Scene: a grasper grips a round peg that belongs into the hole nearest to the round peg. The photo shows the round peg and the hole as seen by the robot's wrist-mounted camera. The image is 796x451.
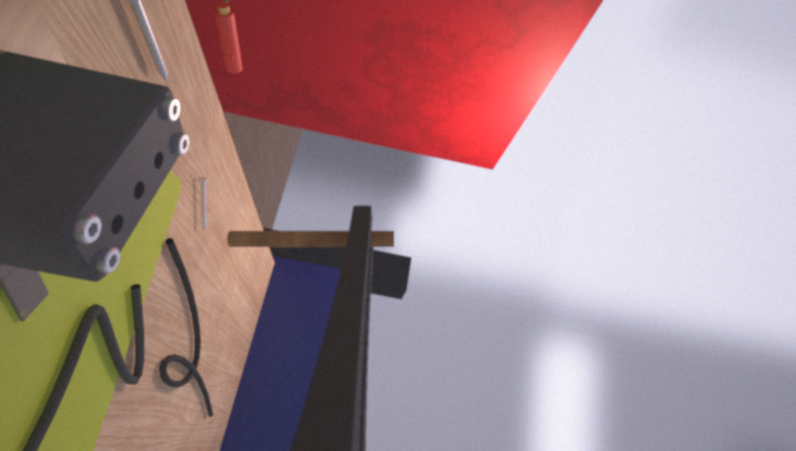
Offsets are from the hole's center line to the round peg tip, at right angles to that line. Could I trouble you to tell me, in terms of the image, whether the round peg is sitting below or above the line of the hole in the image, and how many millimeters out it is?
Above, 2 mm
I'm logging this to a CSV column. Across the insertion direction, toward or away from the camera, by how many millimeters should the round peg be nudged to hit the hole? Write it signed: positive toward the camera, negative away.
3
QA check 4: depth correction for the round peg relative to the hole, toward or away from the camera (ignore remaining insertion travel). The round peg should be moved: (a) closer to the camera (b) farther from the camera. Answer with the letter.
a
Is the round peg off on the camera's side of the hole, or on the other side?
the other side
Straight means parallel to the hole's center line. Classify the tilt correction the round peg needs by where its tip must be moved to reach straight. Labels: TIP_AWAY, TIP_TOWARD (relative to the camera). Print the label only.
TIP_TOWARD
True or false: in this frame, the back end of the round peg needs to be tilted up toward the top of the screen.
False
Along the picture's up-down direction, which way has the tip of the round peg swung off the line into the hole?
Downward
